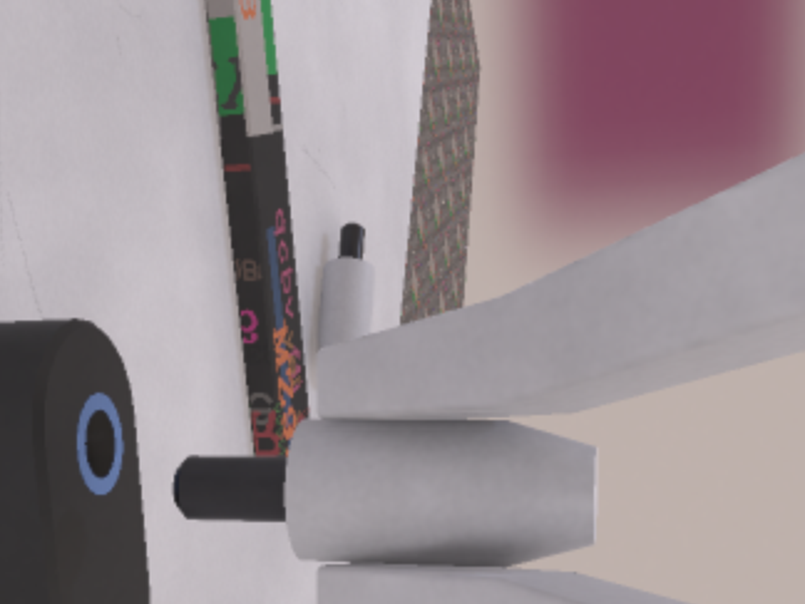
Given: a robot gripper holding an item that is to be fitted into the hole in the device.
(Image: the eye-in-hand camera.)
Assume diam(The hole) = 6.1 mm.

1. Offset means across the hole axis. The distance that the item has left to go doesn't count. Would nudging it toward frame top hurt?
No
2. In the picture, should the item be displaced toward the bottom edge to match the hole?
No
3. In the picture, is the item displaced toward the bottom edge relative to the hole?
Yes
